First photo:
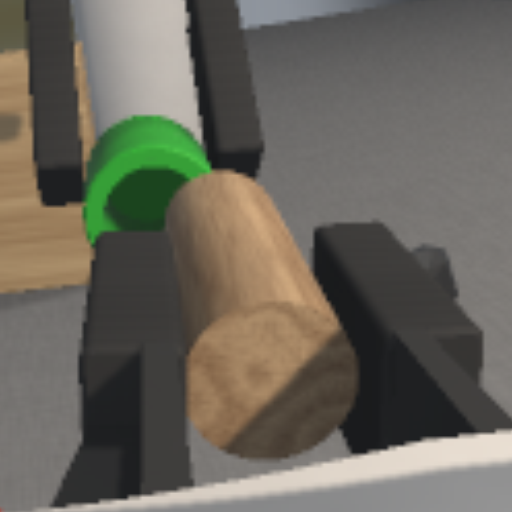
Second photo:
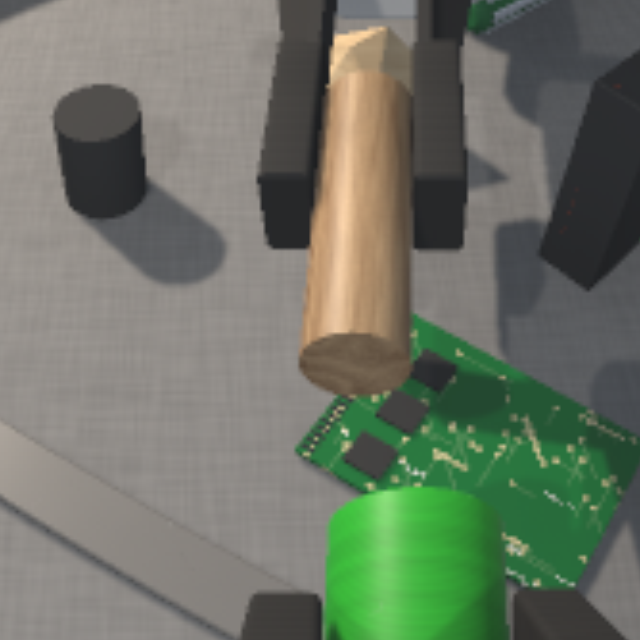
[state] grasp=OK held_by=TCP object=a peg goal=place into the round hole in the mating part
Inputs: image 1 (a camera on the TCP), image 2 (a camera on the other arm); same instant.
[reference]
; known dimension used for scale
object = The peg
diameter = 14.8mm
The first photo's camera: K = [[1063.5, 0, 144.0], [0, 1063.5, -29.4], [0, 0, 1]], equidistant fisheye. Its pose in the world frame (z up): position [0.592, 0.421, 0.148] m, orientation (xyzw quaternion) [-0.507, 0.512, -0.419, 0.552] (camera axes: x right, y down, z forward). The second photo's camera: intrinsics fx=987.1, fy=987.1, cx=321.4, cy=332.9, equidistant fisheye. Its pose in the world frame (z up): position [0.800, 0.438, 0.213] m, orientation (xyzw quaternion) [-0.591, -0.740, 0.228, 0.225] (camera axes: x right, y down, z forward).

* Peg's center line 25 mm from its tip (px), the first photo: (239, 285)
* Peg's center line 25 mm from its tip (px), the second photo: (362, 225)
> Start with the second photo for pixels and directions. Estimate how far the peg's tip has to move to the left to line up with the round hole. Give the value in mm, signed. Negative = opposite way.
-7.7
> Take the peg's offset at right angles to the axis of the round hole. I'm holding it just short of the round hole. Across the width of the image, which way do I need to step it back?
To the right.
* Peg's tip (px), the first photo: (220, 226)
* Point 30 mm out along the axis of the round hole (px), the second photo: (412, 331)
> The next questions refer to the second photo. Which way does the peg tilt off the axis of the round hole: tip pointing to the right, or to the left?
Left
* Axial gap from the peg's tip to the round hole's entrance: 21.3 mm
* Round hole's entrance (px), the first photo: (154, 216)
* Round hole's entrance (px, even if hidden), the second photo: (415, 527)
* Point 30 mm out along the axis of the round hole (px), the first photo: (166, 278)
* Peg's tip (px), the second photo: (355, 366)
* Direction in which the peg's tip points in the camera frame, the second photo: [-0.06, 0.80, -0.59]
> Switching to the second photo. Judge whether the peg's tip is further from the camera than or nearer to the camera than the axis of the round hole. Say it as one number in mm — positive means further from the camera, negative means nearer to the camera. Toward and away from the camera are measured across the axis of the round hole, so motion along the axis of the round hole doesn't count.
-4.0
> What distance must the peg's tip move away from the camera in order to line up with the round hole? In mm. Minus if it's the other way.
4.0
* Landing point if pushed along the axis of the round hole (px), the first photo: (205, 188)
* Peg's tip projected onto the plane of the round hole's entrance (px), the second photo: (351, 512)
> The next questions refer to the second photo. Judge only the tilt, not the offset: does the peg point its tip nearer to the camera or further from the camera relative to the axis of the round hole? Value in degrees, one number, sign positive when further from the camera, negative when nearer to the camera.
1
